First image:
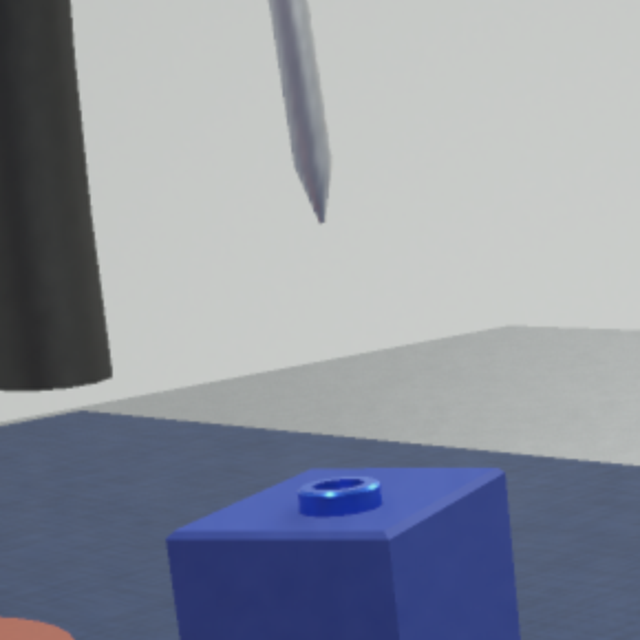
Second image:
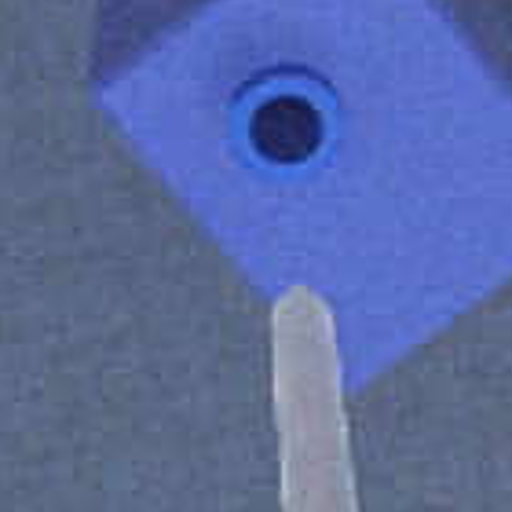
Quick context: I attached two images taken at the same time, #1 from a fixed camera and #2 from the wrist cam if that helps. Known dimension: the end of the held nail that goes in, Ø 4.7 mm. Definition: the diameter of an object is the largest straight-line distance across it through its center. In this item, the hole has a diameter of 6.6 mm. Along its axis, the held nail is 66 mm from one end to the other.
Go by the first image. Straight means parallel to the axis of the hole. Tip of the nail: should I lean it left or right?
Left.

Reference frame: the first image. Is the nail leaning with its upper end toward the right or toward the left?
Its upper end is leaning toward the left.

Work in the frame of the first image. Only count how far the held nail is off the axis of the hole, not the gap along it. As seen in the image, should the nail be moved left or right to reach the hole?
Left

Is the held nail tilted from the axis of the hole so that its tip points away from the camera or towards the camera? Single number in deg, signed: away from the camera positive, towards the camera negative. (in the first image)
1
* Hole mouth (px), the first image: (338, 484)
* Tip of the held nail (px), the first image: (322, 223)
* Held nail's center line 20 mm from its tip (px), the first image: (296, 53)
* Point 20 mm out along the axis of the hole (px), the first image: (320, 325)
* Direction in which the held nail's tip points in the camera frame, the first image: [0.10, 0.96, 0.26]
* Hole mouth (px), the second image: (286, 129)
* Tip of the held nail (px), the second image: (297, 287)
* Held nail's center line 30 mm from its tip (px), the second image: (313, 441)
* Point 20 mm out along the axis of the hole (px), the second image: (292, 210)
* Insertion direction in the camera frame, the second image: [0.00, -0.30, 0.95]
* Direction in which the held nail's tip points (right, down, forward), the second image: [0.00, -0.26, 0.97]
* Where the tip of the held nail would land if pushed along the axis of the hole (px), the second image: (286, 149)
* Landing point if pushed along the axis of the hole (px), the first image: (351, 481)
